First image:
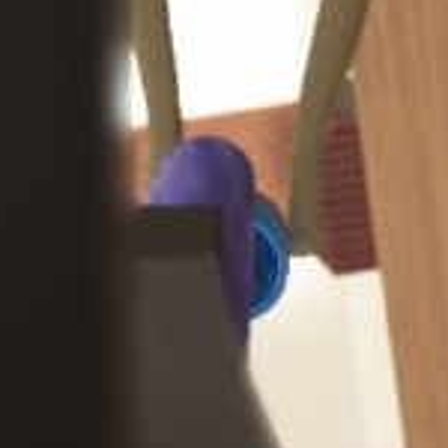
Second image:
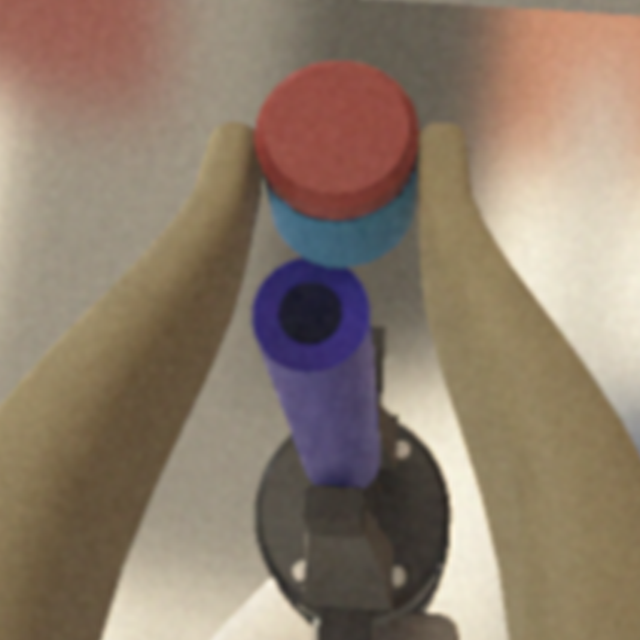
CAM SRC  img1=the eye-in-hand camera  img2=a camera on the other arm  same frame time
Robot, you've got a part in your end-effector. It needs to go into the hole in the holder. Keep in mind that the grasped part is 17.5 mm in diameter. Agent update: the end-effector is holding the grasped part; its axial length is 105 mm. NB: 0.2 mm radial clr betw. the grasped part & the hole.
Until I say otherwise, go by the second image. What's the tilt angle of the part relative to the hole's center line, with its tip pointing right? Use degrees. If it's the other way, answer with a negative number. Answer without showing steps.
0
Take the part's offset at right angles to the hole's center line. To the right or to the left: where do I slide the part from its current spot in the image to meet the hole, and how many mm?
To the right, 7 mm
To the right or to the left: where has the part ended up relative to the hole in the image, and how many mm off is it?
To the left, 7 mm
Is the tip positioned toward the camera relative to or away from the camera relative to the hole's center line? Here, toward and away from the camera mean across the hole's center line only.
toward
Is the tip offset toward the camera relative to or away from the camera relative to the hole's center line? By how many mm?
16 mm toward
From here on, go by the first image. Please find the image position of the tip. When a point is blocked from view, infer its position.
[206, 183]
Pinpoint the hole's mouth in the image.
[229, 268]
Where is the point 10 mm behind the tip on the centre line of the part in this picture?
[204, 195]
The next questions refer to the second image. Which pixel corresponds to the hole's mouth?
[343, 198]
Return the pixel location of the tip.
[310, 312]
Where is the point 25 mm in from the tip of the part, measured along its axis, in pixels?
[320, 359]
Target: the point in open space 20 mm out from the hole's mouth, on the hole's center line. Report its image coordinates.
[347, 245]
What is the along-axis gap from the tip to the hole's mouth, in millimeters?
4
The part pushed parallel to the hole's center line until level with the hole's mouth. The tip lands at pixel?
[308, 304]
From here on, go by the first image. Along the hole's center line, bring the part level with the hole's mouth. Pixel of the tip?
[207, 179]
